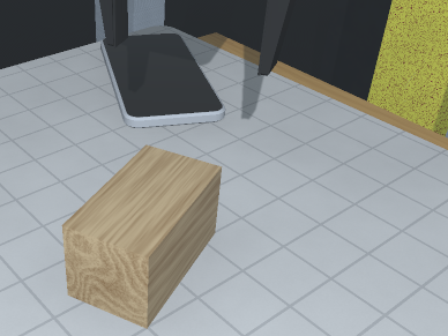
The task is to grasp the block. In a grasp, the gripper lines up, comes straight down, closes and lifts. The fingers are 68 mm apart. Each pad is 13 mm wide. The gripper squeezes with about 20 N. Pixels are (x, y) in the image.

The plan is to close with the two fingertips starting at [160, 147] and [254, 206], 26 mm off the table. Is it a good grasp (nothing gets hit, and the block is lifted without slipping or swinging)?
No.
